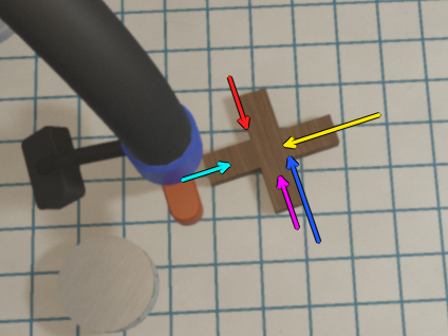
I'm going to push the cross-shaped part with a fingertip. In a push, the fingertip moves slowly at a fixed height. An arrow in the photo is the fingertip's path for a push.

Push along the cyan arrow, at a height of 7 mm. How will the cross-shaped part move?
It slides along with almost no turn.
